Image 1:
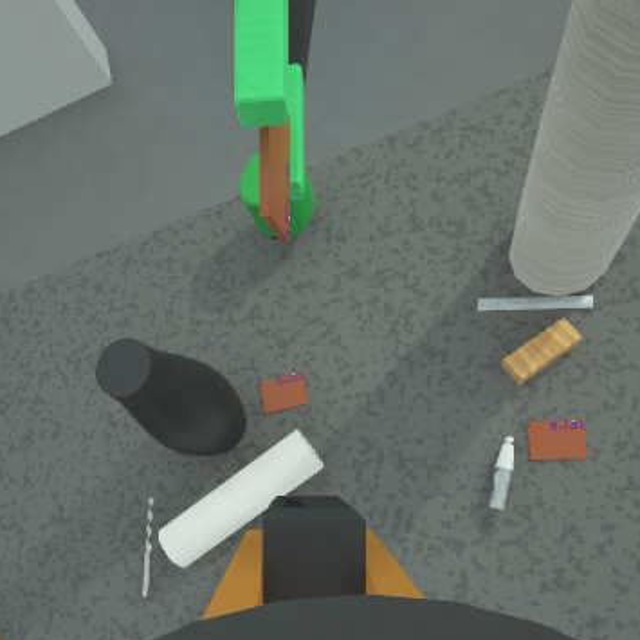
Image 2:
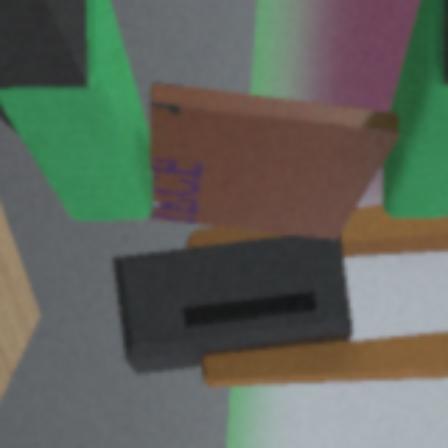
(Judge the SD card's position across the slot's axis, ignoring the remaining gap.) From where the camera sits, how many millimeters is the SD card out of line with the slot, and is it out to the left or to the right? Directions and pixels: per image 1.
4 mm, to the left
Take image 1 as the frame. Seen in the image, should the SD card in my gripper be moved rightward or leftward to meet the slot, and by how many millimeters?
Rightward, 4 mm
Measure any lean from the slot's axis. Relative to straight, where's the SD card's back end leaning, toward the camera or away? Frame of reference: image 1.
It's leaning toward the camera.
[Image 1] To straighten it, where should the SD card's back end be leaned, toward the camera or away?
It should be leaned away from the camera.
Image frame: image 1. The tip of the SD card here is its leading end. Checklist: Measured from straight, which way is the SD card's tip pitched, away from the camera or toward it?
The tip is pitched 7° away from the camera.
